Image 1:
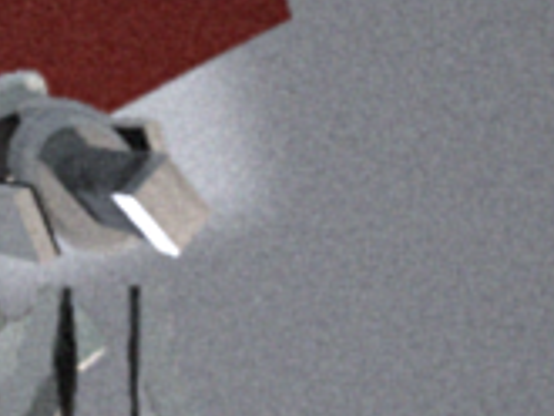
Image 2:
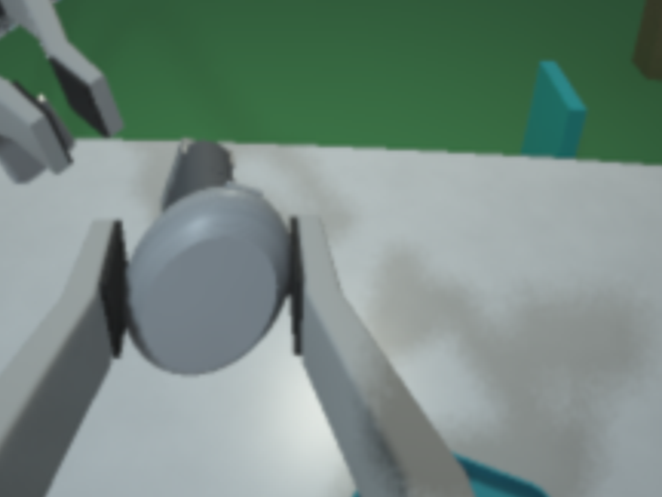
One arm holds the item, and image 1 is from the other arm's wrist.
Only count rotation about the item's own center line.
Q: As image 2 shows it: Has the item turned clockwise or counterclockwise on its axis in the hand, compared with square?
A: Clockwise
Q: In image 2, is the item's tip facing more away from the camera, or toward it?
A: Away
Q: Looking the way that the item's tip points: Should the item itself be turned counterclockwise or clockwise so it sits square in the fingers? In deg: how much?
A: Counterclockwise, 21.3°
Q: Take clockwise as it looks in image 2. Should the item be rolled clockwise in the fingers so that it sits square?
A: No
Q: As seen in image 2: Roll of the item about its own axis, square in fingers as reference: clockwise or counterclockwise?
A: Clockwise
